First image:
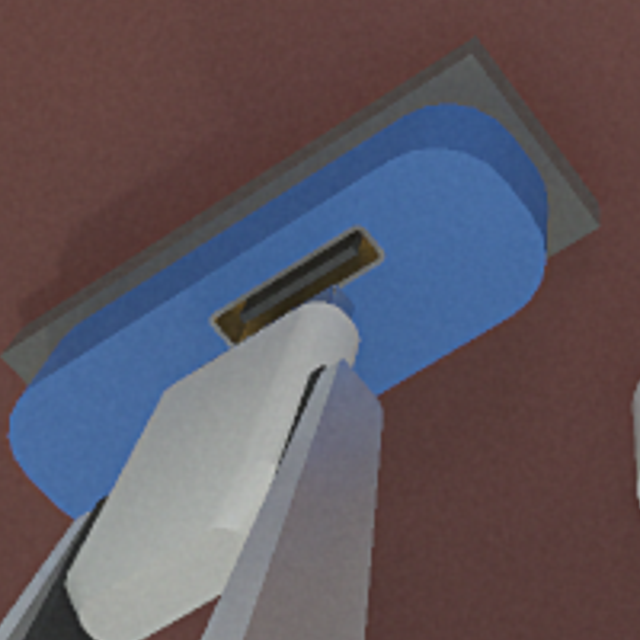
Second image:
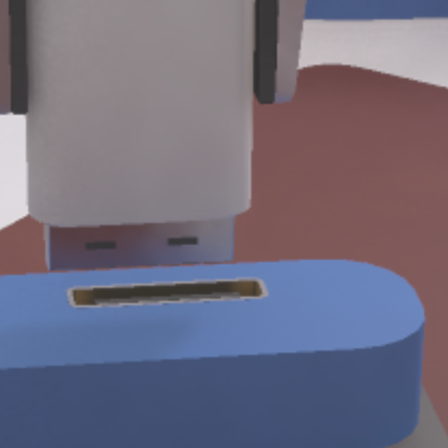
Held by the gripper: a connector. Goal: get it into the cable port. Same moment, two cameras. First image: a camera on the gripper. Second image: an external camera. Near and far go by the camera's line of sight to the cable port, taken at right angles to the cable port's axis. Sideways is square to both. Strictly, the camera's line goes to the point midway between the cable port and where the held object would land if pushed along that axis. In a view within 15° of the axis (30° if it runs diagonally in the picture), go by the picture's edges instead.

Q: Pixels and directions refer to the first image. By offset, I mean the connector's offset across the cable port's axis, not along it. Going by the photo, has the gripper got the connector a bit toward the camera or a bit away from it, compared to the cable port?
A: A bit away from the camera, 4.8 mm.

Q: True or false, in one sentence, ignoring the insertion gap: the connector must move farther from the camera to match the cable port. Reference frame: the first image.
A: False, it must not move farther from the camera.

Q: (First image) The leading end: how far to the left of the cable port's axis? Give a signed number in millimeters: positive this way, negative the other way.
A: 0.3

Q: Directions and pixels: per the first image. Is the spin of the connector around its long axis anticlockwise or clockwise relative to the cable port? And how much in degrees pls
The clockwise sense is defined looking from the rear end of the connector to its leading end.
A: 0 degrees
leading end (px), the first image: [272, 339]
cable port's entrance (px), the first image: [296, 288]
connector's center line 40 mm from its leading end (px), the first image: [183, 554]
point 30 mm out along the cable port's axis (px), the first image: [240, 423]
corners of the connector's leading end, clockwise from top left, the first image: [190, 371], [336, 282], [356, 306], [211, 395]
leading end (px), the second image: [139, 260]
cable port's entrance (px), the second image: [167, 292]
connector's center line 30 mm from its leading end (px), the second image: [139, 48]
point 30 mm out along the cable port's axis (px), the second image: [168, 85]
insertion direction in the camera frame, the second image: [-0.01, 0.86, 0.52]
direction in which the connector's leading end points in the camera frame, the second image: [-0.01, 0.86, 0.52]
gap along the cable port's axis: 6.2 mm
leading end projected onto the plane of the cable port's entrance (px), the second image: [139, 301]
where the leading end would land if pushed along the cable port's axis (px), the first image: [283, 315]
